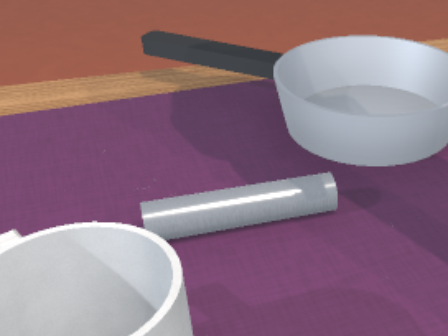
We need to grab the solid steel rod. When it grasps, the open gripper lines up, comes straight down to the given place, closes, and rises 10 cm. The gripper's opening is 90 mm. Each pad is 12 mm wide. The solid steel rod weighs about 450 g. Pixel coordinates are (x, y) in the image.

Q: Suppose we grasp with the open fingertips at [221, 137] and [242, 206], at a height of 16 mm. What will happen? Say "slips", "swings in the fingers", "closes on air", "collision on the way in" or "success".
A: collision on the way in
